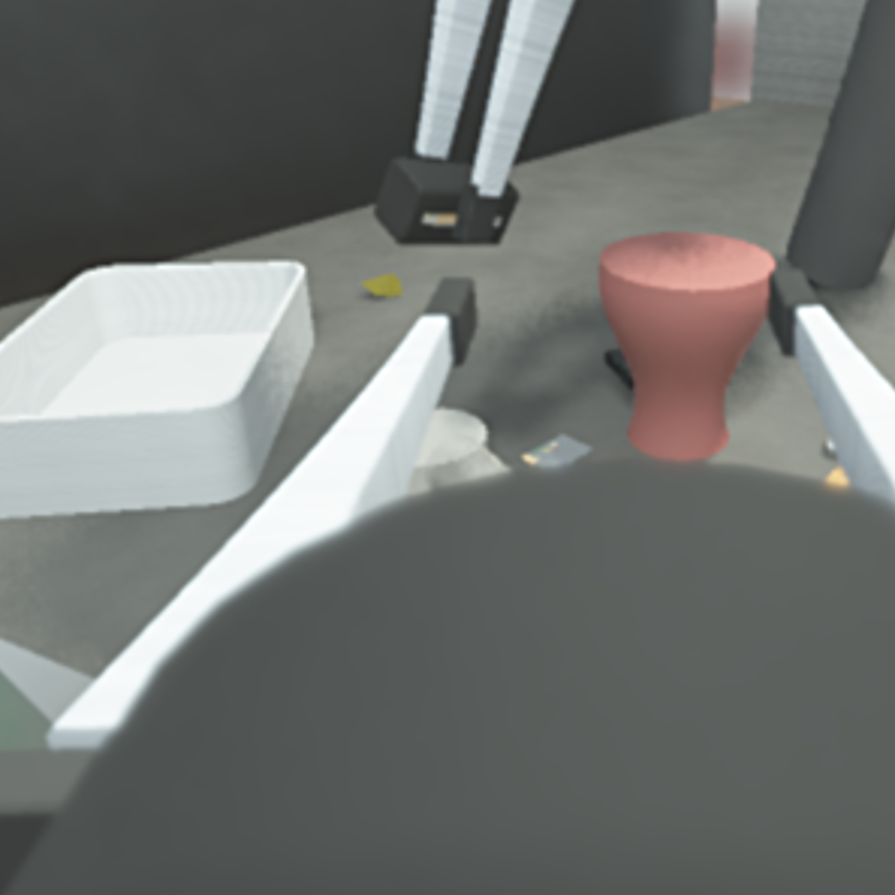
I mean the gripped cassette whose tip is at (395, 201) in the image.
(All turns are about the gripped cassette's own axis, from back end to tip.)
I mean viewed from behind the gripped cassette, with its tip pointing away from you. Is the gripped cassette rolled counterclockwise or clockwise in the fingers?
counterclockwise
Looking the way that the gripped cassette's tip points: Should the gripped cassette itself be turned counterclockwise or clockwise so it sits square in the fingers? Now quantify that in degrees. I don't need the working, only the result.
clockwise, 13 deg
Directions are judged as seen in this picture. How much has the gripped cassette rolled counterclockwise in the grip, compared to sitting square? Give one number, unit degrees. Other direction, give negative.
-13
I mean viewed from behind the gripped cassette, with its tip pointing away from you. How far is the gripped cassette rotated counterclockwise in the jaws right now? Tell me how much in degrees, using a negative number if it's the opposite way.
13
